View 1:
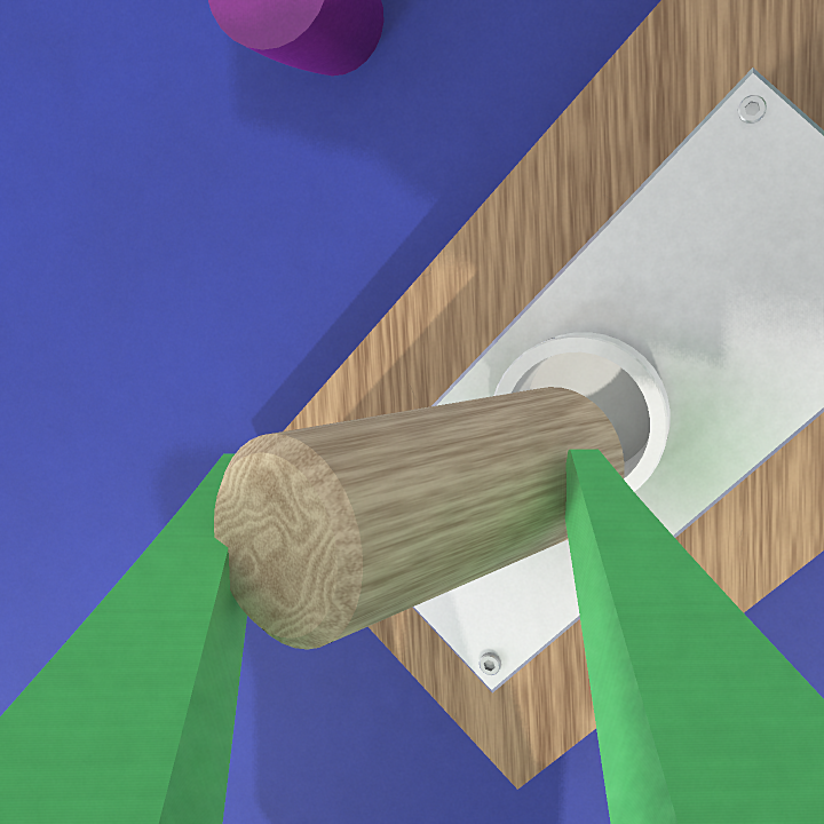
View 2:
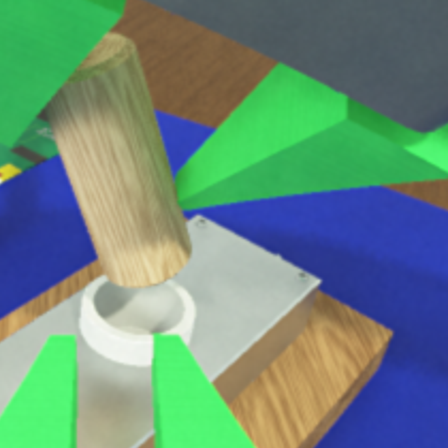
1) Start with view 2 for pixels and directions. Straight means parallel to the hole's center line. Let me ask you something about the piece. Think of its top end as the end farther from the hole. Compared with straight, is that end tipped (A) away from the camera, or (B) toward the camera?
B

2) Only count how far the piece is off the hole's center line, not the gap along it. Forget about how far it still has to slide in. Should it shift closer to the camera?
No

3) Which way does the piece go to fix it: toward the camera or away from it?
Away from the camera, 3 mm.

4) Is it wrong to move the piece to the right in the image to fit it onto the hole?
Yes

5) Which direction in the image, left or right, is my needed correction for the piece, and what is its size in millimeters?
Left, 1 mm

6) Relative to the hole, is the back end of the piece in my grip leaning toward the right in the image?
No
